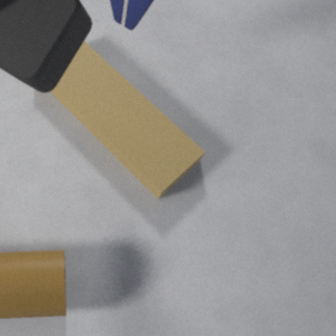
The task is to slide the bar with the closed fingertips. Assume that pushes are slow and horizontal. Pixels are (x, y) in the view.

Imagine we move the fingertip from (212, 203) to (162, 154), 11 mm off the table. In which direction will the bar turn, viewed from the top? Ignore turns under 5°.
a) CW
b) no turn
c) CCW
b
